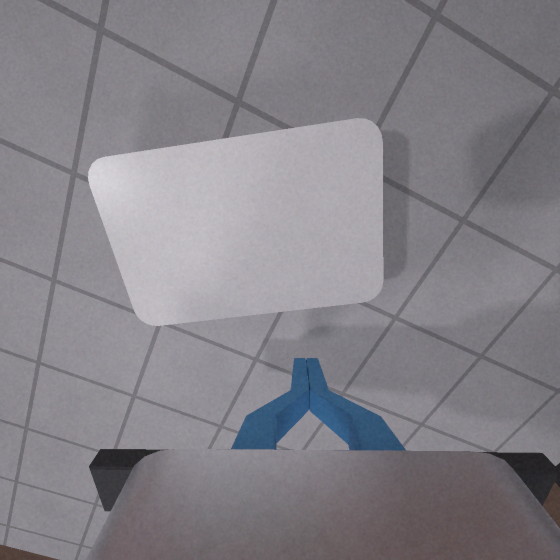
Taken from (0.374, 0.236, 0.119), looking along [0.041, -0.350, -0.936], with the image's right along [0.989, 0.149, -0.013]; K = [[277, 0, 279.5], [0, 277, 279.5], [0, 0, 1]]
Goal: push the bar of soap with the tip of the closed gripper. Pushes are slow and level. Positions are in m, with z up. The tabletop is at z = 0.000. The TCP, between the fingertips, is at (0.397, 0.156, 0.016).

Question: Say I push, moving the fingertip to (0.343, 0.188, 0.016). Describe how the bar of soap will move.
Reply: It slides, and turns clockwise by about 20° (seen from above).

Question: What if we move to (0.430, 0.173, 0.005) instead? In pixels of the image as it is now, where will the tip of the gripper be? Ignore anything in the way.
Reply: (378, 333)

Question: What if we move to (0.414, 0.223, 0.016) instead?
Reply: (384, 229)

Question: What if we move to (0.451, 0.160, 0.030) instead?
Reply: (441, 401)
